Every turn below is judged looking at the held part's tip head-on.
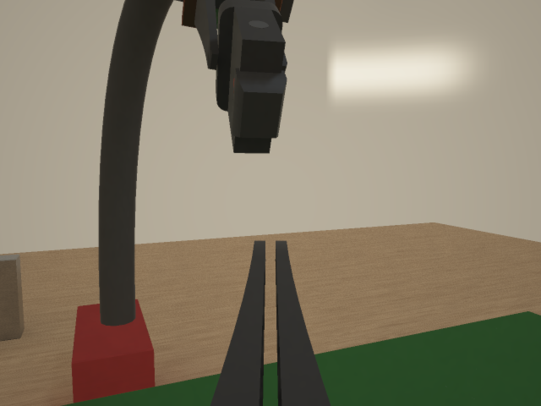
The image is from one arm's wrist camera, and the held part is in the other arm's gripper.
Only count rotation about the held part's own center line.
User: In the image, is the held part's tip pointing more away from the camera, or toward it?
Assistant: Toward
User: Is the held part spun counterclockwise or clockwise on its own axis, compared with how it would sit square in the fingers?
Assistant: Counterclockwise
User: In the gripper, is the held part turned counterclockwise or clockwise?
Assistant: Counterclockwise
